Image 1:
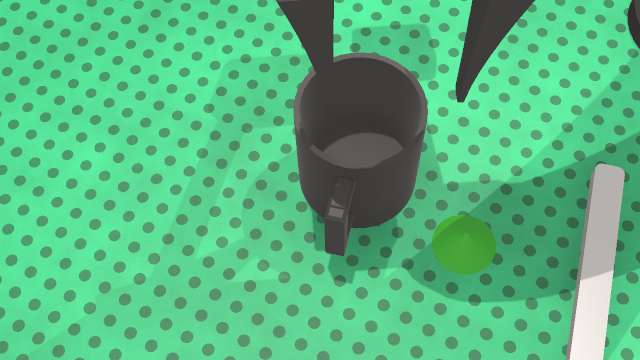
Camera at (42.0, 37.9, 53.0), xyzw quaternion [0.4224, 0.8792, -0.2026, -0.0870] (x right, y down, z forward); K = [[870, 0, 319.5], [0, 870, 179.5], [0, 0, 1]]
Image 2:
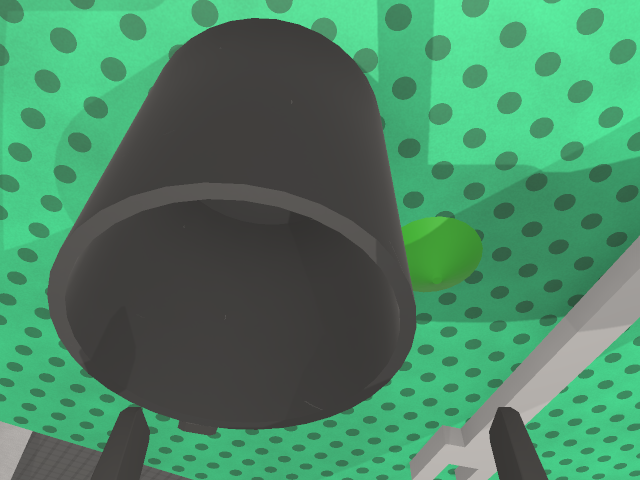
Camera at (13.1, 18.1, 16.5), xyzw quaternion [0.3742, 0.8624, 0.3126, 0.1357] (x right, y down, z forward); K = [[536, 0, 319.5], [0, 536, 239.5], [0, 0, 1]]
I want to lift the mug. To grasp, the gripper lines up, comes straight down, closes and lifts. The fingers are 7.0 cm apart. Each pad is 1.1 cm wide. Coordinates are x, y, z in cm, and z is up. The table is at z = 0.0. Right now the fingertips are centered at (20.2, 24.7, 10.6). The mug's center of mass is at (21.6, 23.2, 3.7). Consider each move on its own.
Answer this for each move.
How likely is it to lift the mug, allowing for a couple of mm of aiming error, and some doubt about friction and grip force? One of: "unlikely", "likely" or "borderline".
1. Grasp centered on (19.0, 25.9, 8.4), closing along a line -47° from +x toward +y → borderline
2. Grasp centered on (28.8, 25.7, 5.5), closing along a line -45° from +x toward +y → unlikely
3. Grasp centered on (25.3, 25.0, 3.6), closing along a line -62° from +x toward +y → likely
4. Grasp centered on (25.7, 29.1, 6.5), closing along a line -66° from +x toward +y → unlikely
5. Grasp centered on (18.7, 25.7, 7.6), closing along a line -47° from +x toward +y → likely
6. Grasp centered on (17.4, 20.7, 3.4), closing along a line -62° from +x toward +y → unlikely
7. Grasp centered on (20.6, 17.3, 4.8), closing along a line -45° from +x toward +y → unlikely
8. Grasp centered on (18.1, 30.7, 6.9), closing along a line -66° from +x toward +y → unlikely
